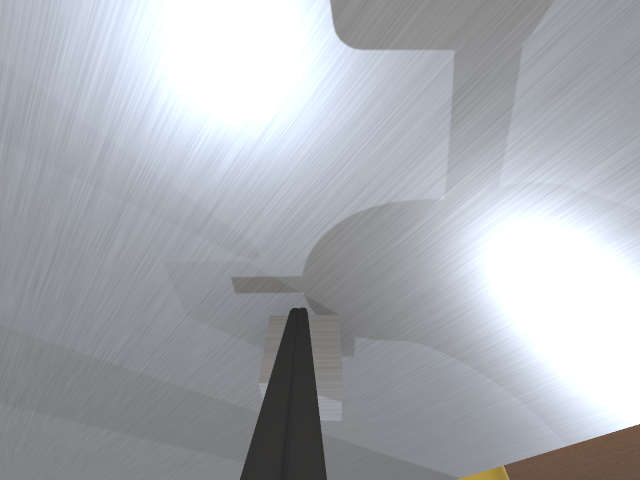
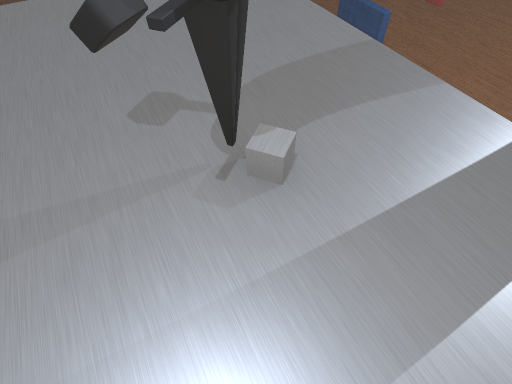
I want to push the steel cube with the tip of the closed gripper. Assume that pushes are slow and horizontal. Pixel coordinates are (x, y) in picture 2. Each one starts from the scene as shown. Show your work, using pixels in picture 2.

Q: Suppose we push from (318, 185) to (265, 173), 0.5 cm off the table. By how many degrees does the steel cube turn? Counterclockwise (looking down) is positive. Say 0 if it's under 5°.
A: Center of mass: (271, 154)
Looking along the push, its line passes 1.3 cm left of the center of mass.
Pushing on the left turns it clockwise.
Answer: -35

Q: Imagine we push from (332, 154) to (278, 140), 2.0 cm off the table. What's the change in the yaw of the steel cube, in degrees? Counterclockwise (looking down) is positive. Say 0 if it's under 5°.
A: Center of mass: (271, 154)
Looking along the push, its line passes 1.4 cm right of the center of mass.
Pushing on the right turns it counterclockwise.
Answer: 32

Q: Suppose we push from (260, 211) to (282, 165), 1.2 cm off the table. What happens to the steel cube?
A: Center of mass: (271, 154)
Looking along the push, its line passes 1.2 cm right of the center of mass.
Pushing on the right turns it counterclockwise.
Answer: It slides, and turns counterclockwise by about 25° (seen from above).

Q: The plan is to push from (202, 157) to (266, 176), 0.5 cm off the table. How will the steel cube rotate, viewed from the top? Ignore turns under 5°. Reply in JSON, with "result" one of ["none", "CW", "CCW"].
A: Center of mass: (271, 154)
Looking along the push, its line passes 1.6 cm right of the center of mass.
Pushing on the right turns it counterclockwise.
Answer: {"result": "CCW"}

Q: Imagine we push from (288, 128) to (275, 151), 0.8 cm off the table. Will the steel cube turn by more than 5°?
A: Center of mass: (271, 154)
The line of the push goes through the center of mass.
That leaves almost no lever to turn it.
Answer: No.

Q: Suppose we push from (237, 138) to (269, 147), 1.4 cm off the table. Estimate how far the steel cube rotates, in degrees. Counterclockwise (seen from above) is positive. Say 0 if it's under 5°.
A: Center of mass: (271, 154)
Looking along the push, its line passes 0.9 cm left of the center of mass.
Pushing on the left turns it clockwise.
Answer: -16

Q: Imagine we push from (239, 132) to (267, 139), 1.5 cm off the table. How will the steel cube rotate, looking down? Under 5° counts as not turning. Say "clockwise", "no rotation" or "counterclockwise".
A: Center of mass: (271, 154)
Looking along the push, its line passes 1.6 cm left of the center of mass.
Pushing on the left turns it clockwise.
Answer: clockwise

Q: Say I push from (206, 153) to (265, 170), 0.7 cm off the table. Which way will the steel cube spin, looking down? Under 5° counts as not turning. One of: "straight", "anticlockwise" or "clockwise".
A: Center of mass: (271, 154)
Looking along the push, its line passes 1.1 cm right of the center of mass.
Pushing on the right turns it counterclockwise.
Answer: anticlockwise
